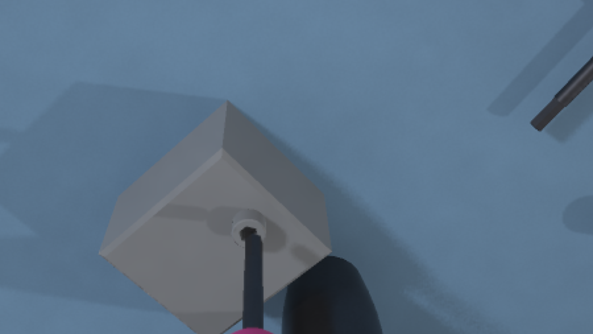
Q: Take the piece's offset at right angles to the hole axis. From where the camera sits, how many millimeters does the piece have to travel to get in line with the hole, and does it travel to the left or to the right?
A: 1.4 mm, to the left

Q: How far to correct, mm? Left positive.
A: 1.4 mm

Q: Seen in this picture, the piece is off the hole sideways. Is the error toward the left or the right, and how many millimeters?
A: Toward the right, 1.4 mm

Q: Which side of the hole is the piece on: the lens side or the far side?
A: the lens side
